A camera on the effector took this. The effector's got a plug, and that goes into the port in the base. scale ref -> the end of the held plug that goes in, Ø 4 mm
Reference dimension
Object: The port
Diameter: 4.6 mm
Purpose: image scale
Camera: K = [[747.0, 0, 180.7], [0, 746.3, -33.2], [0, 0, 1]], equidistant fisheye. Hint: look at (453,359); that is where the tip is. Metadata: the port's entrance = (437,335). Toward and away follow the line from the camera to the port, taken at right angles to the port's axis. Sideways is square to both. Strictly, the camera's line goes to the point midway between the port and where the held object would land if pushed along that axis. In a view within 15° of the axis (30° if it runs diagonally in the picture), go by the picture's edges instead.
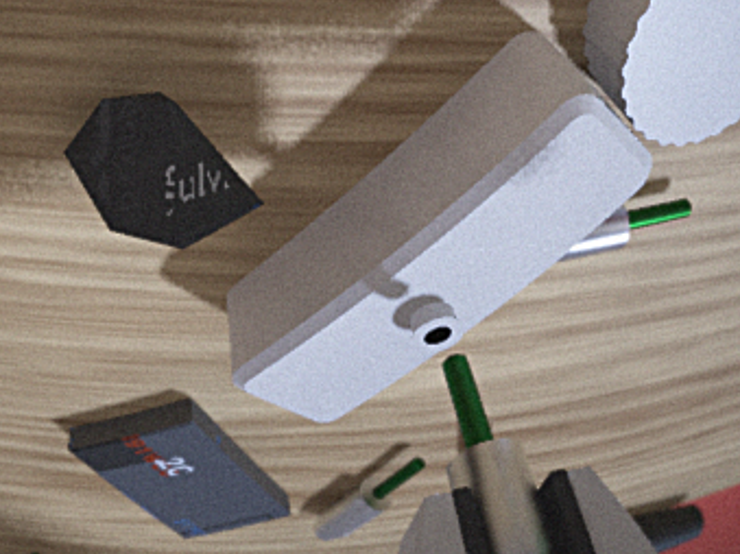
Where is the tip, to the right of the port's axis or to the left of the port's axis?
Right
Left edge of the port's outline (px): (423,340)
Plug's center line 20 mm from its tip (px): (488,471)
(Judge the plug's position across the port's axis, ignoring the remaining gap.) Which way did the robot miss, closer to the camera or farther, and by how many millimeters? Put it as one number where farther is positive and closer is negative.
-2.2 mm
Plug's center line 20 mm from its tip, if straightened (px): (490,471)
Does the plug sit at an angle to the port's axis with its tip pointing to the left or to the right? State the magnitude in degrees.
1 degree right
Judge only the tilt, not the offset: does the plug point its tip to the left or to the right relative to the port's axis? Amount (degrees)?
1 degree right
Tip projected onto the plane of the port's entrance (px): (441,325)
